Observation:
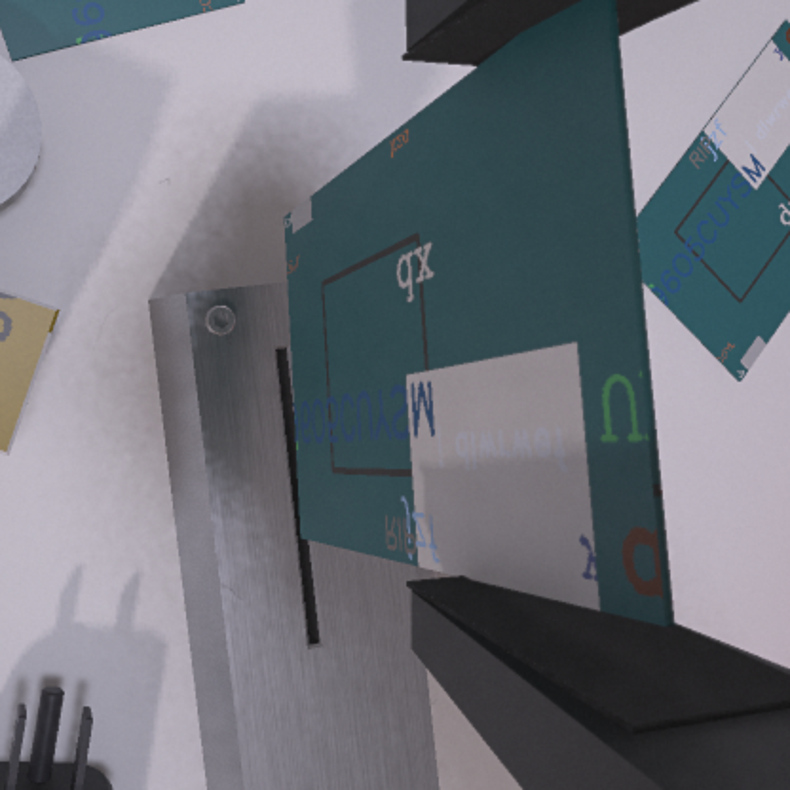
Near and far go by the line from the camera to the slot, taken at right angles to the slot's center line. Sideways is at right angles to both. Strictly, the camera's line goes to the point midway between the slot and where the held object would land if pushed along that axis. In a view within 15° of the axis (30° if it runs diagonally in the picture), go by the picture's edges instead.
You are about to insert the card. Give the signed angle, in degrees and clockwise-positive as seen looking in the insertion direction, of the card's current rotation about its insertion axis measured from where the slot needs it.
+6°
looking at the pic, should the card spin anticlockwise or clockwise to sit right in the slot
anticlockwise
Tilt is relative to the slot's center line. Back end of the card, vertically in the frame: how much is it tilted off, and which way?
8°, up
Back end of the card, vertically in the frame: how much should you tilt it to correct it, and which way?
8°, down
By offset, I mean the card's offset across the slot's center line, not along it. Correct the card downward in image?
Yes
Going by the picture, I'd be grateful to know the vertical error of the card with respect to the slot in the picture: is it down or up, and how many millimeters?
Up, 19.8 mm
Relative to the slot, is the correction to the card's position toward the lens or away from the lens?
Away from the lens
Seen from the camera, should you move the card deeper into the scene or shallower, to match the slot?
Deeper
